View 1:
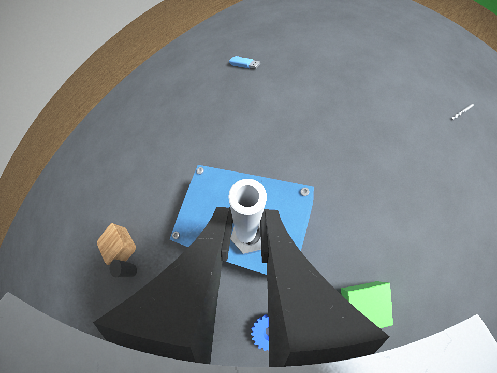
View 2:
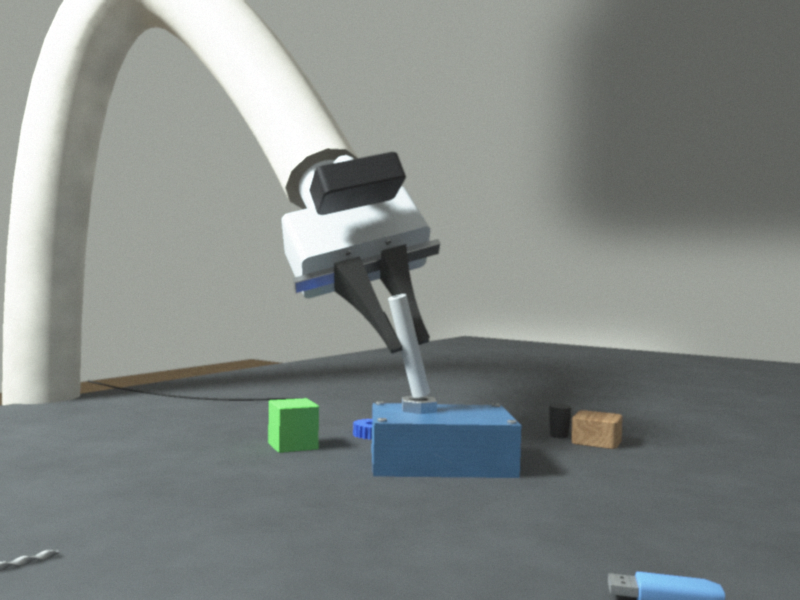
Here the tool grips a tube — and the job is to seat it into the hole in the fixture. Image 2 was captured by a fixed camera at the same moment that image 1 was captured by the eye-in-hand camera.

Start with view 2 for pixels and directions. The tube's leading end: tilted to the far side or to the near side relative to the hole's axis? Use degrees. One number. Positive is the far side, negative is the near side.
6.1
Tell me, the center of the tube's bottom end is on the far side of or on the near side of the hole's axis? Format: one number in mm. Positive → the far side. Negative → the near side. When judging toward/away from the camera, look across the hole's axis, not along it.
0.5
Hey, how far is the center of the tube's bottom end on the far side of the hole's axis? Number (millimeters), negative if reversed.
0.5
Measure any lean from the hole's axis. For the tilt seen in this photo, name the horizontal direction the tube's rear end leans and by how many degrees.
Left, 15.0°
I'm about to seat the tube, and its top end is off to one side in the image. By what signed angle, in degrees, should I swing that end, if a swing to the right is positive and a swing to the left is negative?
15.0°
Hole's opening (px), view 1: (249, 233)
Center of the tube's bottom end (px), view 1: (245, 232)
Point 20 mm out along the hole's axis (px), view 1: (240, 228)
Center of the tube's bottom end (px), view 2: (421, 394)
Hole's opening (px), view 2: (419, 398)
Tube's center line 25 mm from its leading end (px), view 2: (413, 362)
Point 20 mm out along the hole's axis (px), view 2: (420, 372)
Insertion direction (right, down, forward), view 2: [-0.03, 1.00, 0.04]
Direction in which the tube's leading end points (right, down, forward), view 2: [0.24, 0.96, 0.13]
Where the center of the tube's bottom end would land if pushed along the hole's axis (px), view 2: (421, 398)
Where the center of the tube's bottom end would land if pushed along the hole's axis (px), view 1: (247, 233)
